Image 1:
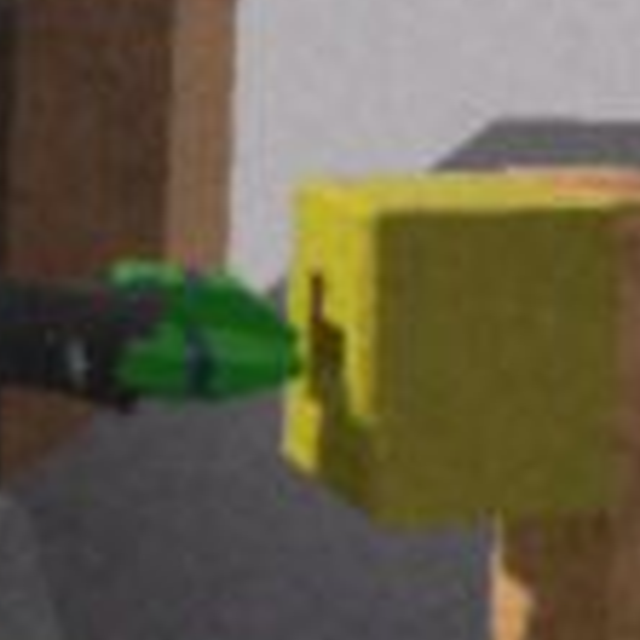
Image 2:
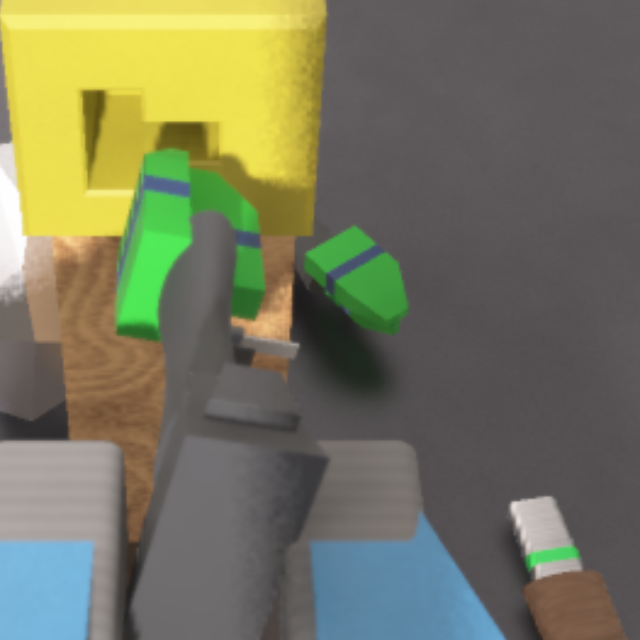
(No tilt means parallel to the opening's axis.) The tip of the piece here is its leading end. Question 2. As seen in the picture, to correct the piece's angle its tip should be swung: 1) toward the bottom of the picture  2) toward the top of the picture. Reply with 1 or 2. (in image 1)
2
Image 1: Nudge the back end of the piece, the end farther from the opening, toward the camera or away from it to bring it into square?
Away from it
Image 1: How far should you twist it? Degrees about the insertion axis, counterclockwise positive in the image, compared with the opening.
+14
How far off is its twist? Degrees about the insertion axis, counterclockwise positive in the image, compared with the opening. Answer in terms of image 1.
-14
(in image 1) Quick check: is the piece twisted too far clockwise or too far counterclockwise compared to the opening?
clockwise
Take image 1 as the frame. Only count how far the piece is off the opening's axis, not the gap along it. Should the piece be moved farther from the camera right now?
Yes
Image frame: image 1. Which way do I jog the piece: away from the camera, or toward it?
away
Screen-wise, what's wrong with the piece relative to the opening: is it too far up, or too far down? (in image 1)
It's too far down on the screen.
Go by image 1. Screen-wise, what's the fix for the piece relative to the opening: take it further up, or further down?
Take it further up on the screen.
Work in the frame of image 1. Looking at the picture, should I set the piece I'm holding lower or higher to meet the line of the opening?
higher
